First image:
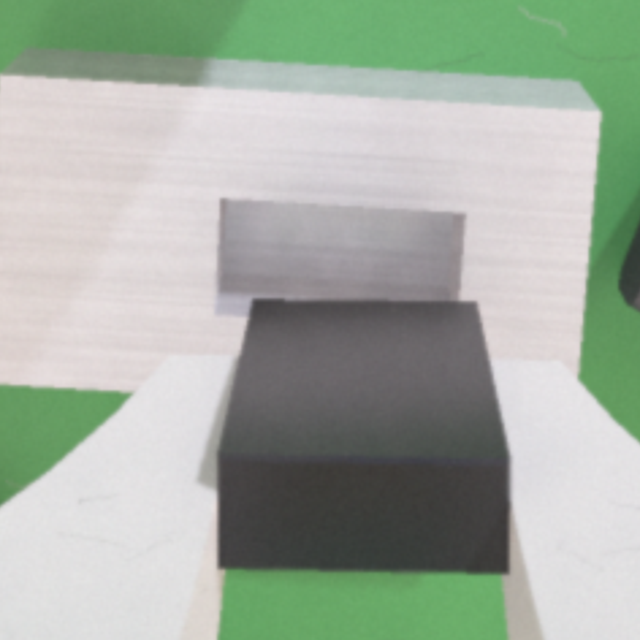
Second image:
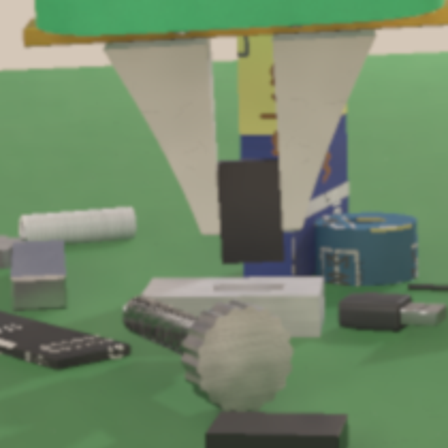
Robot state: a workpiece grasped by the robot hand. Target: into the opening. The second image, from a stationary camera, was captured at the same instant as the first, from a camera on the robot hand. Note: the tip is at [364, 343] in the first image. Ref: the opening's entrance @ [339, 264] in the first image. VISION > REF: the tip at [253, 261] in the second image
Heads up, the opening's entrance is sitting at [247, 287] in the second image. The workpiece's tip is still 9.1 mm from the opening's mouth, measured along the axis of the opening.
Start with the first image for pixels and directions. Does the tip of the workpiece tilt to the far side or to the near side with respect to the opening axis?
Far side

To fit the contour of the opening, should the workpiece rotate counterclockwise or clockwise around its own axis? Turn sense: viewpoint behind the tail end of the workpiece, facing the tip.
Clockwise

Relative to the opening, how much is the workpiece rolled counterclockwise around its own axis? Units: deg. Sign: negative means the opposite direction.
3

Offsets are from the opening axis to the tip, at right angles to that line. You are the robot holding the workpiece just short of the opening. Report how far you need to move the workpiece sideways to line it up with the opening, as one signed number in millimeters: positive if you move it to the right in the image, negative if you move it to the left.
-2.0 mm

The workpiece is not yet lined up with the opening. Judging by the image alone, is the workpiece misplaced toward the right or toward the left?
Toward the right

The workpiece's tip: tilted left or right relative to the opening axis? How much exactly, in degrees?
Right, 1°

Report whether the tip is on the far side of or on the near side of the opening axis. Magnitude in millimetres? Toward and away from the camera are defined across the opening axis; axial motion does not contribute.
Far side, 4.2 mm

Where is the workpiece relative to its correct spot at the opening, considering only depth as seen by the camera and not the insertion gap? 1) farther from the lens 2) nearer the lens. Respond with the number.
1
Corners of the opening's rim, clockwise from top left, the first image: [220, 198], [466, 213], [457, 330], [213, 315]
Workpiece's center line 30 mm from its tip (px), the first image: [363, 501]
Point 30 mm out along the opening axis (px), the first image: [341, 399]
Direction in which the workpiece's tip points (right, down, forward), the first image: [0.03, -0.10, 0.99]
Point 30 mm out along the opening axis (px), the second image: [245, 194]
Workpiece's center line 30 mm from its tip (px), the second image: [248, 167]
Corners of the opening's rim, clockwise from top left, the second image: [213, 284], [285, 283], [282, 290], [209, 291]
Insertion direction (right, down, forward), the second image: [0.03, 1.00, 0.09]
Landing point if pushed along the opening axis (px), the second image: [254, 289]
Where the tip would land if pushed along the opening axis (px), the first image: [362, 306]
